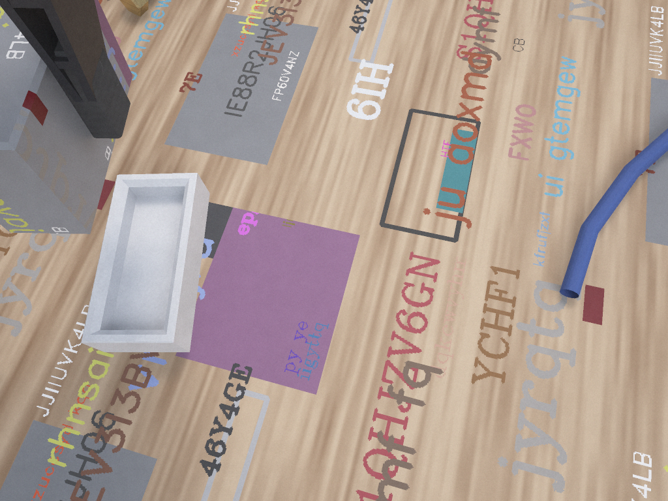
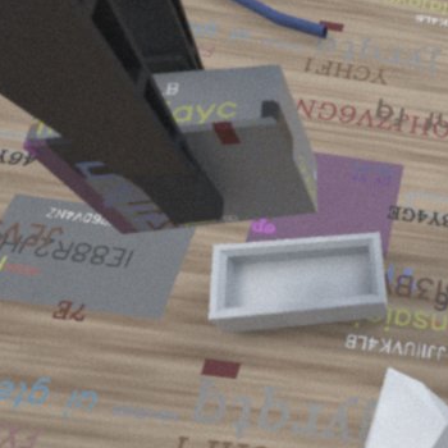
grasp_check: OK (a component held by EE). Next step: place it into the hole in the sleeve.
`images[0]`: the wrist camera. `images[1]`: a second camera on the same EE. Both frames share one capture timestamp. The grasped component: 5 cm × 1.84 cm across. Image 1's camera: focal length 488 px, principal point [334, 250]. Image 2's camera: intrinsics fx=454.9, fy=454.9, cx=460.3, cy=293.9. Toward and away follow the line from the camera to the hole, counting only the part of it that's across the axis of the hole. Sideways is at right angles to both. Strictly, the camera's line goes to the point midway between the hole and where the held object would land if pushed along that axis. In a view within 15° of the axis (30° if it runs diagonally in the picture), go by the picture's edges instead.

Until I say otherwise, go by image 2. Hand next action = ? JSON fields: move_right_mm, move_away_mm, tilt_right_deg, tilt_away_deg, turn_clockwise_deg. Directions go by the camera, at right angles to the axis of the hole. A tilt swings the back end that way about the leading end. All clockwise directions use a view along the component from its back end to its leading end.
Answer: {"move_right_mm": 7.2, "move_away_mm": -5.7, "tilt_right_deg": 1, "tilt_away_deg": -6, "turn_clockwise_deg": 0}
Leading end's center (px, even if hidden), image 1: [78, 149]
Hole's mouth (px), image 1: [142, 251]
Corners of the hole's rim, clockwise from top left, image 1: [126, 184], [183, 183], [161, 328], [96, 328]
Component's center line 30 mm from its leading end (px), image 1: [11, 54]
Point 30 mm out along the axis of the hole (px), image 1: [96, 210]
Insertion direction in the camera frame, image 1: [0.06, 0.39, 0.92]
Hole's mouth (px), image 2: [298, 273]
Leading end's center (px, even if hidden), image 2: [225, 198]
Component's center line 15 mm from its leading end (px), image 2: [198, 159]
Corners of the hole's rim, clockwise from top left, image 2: [224, 254], [368, 242], [372, 292], [222, 306]
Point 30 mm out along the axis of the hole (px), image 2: [276, 231]
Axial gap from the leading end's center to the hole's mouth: 46.3 mm
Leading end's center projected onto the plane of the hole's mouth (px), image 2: [273, 270]
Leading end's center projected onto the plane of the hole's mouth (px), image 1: [152, 227]
